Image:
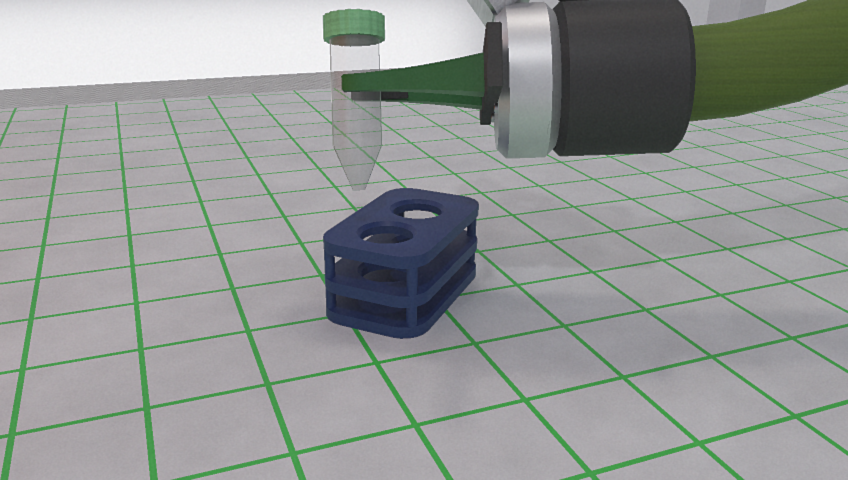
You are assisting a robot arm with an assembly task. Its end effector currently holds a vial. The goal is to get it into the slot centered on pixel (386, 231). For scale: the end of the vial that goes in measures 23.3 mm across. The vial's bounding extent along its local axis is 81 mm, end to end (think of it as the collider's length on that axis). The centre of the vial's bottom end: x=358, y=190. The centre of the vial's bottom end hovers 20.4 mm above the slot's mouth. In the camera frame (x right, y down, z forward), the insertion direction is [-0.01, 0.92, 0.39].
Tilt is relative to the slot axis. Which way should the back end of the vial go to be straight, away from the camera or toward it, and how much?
Toward the camera, 20 degrees.
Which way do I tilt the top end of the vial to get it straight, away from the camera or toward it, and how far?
Toward the camera, 20 degrees
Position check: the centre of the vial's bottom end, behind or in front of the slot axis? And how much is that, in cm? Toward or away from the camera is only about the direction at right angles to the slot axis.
0.25 cm behind
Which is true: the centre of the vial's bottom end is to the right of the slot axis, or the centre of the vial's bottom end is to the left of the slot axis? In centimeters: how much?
1.30 cm left
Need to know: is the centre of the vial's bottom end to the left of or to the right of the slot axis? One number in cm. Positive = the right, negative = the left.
-1.30
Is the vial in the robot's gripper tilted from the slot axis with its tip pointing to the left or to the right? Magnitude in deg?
1° right
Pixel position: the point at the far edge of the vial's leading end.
x=359, y=190
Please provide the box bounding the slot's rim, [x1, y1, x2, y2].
[360, 222, 413, 242]
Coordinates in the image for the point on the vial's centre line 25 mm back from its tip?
x=357, y=136
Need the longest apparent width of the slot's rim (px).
53
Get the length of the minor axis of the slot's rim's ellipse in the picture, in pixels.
20
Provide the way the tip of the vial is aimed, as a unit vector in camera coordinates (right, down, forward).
[0.03, 1.00, 0.05]
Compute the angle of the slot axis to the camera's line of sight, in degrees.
68
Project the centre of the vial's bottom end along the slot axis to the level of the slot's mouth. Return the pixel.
x=359, y=230
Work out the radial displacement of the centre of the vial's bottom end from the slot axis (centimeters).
1.33
